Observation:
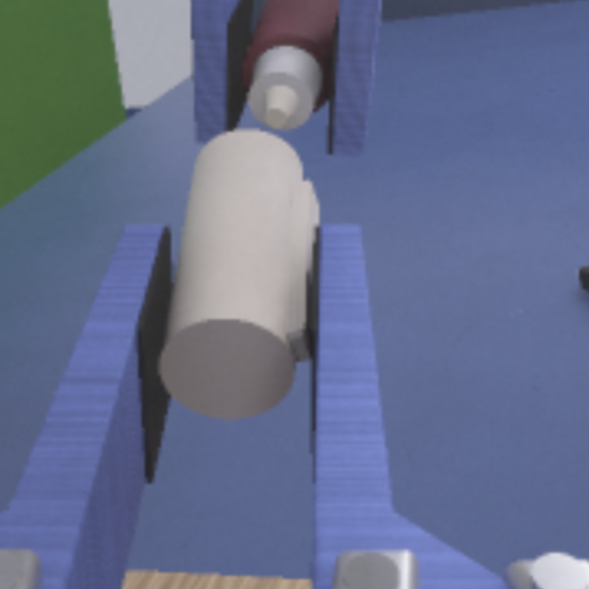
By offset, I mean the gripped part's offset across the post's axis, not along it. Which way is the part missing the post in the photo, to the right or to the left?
It's missing it to the left.

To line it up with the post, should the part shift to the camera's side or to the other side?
the camera's side

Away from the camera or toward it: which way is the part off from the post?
away

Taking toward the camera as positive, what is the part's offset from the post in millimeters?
-1 mm

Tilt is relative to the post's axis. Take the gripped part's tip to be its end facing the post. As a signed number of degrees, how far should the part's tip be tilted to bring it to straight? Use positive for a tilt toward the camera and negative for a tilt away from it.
-2.3°

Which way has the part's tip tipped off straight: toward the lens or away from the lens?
Toward the lens, by 2.3°.

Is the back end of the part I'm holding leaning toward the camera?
No.

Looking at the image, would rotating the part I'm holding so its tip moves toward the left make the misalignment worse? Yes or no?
Yes
